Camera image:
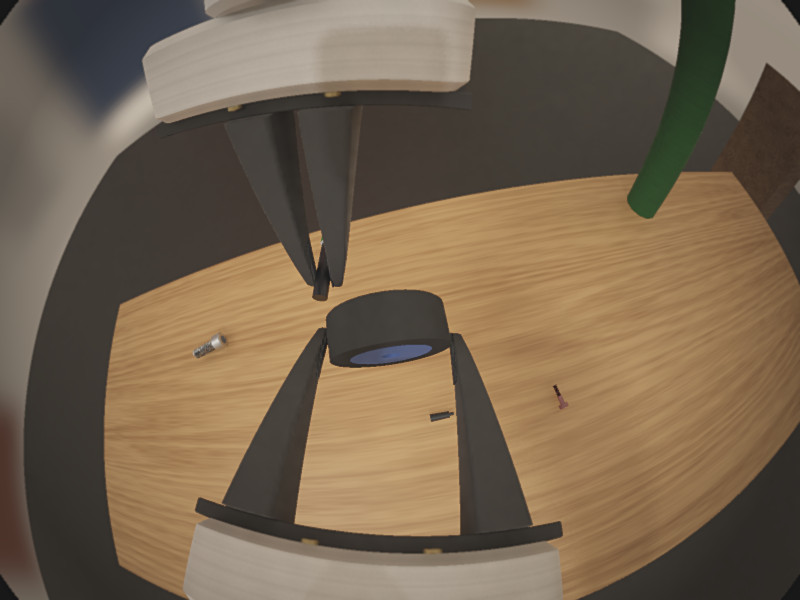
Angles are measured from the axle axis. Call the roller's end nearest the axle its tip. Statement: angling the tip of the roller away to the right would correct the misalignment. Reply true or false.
true
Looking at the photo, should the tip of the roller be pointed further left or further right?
It should be pointed further right.
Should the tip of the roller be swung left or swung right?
It should be swung right.
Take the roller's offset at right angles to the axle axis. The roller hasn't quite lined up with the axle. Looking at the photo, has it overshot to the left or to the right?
It has overshot to the right.
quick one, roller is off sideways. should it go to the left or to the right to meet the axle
to the left
